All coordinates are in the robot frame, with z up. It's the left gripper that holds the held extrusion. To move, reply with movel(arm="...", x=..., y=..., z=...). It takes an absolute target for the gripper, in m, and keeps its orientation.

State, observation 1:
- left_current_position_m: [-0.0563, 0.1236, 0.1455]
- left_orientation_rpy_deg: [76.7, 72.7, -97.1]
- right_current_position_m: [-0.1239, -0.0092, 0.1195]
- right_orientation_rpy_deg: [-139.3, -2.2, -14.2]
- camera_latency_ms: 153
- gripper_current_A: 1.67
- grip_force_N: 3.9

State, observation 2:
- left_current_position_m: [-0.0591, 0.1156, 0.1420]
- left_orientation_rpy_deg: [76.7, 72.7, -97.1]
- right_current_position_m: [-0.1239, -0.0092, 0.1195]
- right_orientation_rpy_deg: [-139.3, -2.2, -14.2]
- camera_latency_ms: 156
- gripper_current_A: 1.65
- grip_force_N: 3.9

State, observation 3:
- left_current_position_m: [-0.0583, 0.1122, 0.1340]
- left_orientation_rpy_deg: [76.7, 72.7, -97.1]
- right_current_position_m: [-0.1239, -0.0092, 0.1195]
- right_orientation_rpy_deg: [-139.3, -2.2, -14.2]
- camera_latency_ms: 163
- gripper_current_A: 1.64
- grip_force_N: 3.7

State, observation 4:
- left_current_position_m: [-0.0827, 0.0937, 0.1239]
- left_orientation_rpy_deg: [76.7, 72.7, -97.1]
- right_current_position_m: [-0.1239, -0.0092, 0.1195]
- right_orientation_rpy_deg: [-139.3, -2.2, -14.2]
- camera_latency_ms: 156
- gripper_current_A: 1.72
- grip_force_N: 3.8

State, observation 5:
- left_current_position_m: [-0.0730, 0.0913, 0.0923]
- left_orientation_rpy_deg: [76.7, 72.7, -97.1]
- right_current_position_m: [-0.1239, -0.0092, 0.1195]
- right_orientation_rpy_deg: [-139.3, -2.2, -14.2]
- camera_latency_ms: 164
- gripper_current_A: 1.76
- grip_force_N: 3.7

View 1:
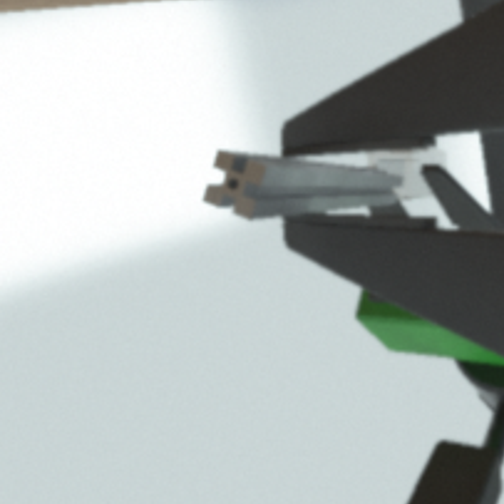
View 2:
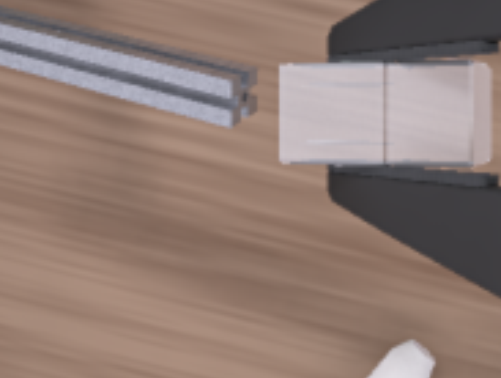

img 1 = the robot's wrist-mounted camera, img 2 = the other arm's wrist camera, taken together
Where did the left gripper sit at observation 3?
[-0.0583, 0.1122, 0.1340]
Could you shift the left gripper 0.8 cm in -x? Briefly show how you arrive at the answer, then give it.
Now at [-0.0730, 0.0913, 0.0923]
Move by [-0.0080, 0.0000, 0.0000]
x: -0.0730 - 0.0080 = -0.0810
y: 0.0913 + 0.0000 = 0.0913
z: 0.0923 + 0.0000 = 0.0923
Answer: movel(arm="left", x=-0.0810, y=0.0913, z=0.0923)
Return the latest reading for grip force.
3.7 N
